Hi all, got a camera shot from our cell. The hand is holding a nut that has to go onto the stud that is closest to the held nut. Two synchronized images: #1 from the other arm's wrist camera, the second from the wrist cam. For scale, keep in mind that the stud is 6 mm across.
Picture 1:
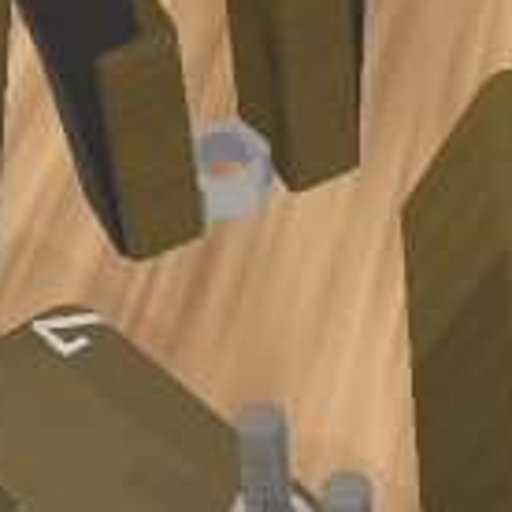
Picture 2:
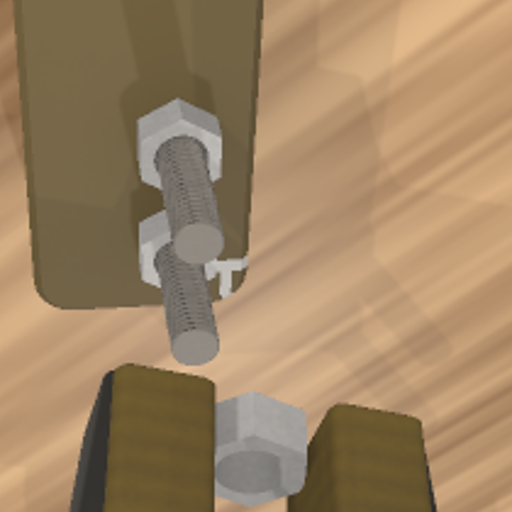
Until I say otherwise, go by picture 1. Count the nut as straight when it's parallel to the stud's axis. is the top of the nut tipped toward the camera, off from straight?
yes

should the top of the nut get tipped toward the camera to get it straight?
no

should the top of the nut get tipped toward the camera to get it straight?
no

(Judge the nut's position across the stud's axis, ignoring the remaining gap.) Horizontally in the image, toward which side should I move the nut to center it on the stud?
The right.

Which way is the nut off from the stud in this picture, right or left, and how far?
Left, 1.7 mm

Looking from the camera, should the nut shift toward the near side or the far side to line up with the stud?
Near side

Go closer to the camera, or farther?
Closer.

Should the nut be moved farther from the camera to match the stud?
No
